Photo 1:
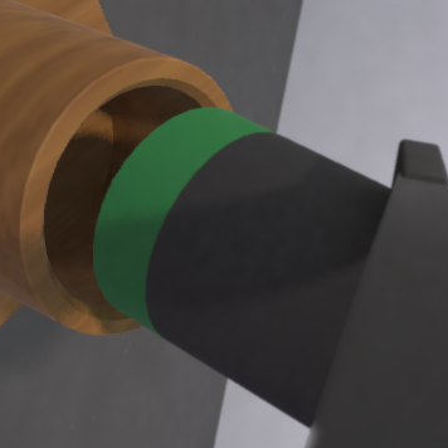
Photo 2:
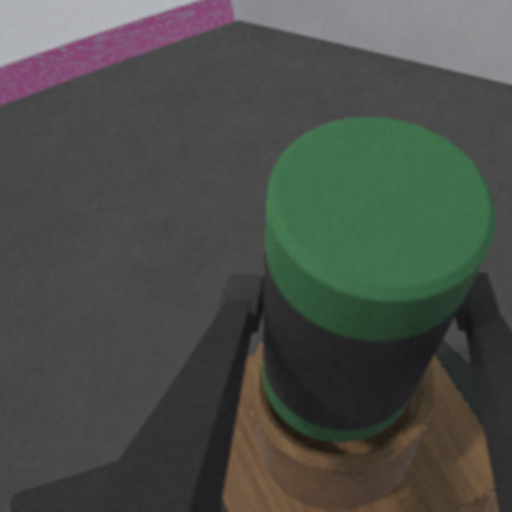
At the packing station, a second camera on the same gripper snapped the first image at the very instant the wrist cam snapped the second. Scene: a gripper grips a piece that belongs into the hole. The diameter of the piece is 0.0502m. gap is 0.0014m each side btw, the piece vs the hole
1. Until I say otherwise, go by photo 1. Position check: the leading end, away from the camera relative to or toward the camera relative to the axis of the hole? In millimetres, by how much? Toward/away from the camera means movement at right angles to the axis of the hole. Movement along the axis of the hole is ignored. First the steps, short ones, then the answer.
Photo 1: leading end at (182, 214), hole at (155, 207)
Photo 2: leading end at (338, 374), hole at (341, 382)
Let g be the gap along the axis, d the offset away from photo 1's camera, and s the offset downward in photo 1
s ≈ -1.0 mm
In photo 1 it looks 5.7 mm out along the axis: 0.78 g + 0.62 d = 5.7
In photo 2 it looks -1.4 mm across the axis (right is positive): 0.49 d + 0.87 s = -1.4
Solving: g = 8.2 mm, d = -1.1 mm
So: Toward, 1.1 mm
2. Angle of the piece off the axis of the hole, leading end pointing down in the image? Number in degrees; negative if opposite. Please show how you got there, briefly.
Leading end at (182, 214)
30 mm back along its center line: (292, 274)
If it were straight, that would be at (296, 264)
The difference has a component of 11.1 px down in the image
At about 4.72 px/mm, that's 11.1 / 4.72 = 2.4 mm
Its rear end leans asin(2.4 / 30) = 5° that way, so its leading end points up in the image
So: -5
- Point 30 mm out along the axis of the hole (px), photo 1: (264, 255)
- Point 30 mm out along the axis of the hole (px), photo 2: (345, 344)
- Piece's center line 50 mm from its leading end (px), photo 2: (356, 305)
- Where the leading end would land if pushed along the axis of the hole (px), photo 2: (337, 383)
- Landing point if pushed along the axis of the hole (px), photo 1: (153, 201)
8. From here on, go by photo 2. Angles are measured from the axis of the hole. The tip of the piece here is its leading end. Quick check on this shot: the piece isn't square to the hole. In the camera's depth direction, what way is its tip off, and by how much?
Away from the camera, 2°
